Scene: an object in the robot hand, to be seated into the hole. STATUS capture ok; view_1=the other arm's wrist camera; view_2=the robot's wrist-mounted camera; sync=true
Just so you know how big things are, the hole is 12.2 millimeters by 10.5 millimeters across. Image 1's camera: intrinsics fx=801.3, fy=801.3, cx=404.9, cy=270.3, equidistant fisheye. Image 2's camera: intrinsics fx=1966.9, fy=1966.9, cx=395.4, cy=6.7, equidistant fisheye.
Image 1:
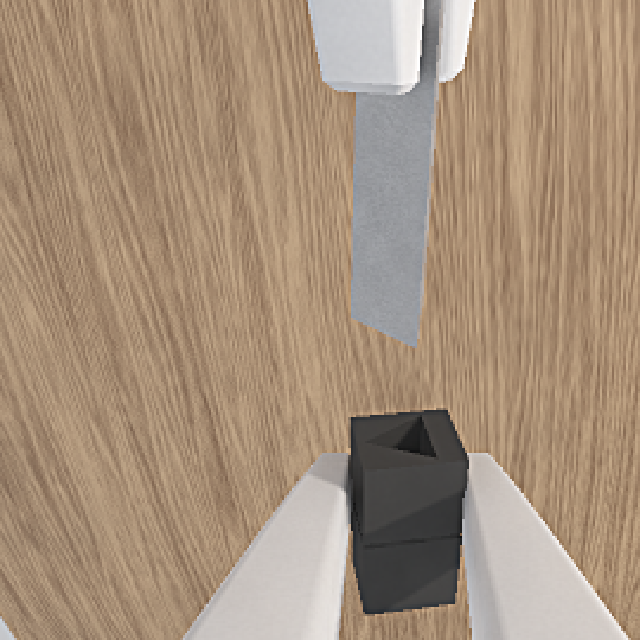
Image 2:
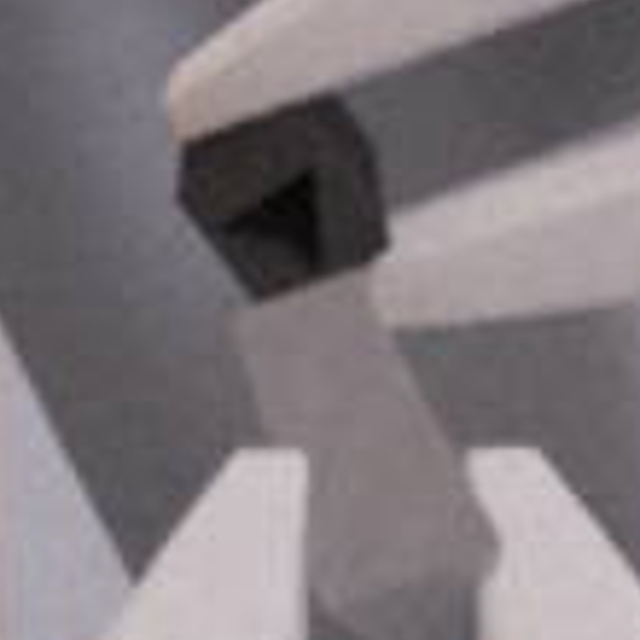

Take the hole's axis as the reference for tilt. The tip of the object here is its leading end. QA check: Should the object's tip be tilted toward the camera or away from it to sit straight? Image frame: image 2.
The tip should be tilted 4° toward the camera.

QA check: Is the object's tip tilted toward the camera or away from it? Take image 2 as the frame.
The tip is tilted 4° away from the camera.

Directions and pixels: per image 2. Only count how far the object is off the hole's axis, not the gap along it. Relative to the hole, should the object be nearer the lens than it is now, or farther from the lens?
Nearer

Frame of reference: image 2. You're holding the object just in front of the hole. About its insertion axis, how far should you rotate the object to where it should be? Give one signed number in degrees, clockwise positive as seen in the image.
-17°

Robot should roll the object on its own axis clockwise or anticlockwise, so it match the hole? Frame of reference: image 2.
anticlockwise

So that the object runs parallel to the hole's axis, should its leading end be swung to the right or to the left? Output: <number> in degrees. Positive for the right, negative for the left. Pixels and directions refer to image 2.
7
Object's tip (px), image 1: (396, 322)
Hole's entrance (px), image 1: (407, 438)
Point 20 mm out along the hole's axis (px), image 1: (411, 328)
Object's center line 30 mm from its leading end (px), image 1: (407, 130)
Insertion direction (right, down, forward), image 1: [-0.03, 0.91, 0.41]
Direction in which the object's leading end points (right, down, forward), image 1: [-0.05, 0.85, 0.52]
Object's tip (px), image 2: (304, 326)
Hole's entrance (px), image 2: (284, 224)
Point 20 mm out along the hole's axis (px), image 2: (287, 302)
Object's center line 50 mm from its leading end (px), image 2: (408, 570)
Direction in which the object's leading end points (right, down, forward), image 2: [-0.18, -0.17, 0.97]
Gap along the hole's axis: 21.4 mm
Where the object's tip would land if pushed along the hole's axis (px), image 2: (299, 240)
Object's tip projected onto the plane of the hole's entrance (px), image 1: (393, 440)

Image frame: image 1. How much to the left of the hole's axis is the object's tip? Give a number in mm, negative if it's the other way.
2.2

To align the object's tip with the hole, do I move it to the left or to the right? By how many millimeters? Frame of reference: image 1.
Right, 2.2 mm
